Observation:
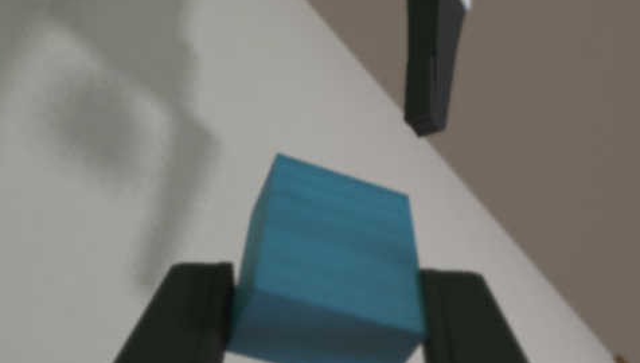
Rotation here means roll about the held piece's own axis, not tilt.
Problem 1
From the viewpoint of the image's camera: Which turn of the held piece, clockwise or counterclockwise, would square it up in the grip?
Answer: Counterclockwise
